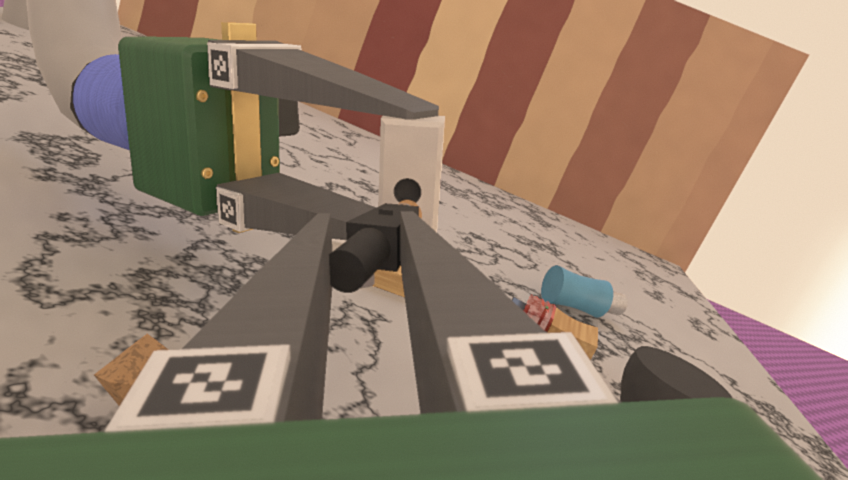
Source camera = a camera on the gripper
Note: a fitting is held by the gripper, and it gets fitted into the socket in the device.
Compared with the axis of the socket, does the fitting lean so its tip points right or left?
right

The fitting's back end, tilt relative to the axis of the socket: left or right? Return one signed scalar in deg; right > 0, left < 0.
-13

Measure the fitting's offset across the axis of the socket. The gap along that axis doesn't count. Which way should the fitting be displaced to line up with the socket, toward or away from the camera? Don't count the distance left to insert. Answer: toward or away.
toward

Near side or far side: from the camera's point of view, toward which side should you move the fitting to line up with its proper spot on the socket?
Near side

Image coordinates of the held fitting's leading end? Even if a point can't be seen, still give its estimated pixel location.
(408, 213)

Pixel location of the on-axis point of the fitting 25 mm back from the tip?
(381, 237)

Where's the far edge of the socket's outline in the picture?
(403, 204)

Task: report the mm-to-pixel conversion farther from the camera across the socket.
2.8

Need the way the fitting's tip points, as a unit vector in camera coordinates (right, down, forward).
[0.29, -0.32, 0.90]

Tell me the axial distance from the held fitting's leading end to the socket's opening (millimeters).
16.7

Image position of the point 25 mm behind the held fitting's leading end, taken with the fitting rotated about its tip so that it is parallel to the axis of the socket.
(401, 239)

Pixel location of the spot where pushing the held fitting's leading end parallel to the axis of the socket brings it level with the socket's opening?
(412, 199)
